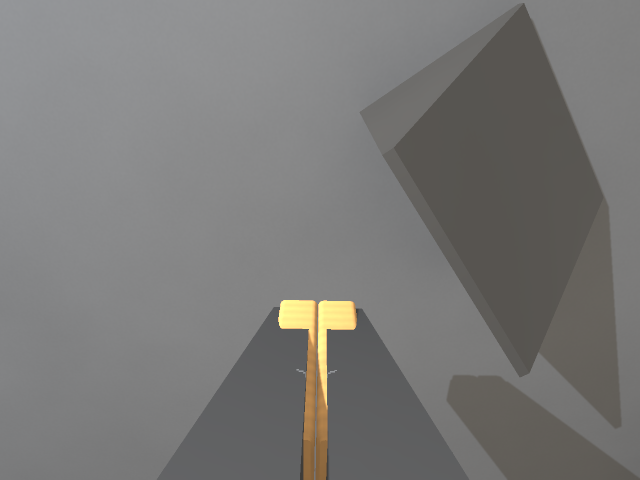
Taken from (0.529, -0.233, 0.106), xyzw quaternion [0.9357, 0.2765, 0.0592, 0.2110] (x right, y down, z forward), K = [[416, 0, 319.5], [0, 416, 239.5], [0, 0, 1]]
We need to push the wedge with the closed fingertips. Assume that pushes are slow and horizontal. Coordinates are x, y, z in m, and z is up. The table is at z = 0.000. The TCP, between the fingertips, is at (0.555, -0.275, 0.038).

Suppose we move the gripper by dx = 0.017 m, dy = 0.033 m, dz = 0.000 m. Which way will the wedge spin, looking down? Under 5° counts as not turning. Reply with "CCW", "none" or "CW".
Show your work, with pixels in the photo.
The push goes from (317, 321) to (497, 238).
In the photo, it goes mostly right.
The center of mass is at (481, 185). Projected to the push's height, it's at (527, 226).
The push's line passes through the center of mass.
Pushing right, through the center of mass, slides it with almost no turn.
Answer: none
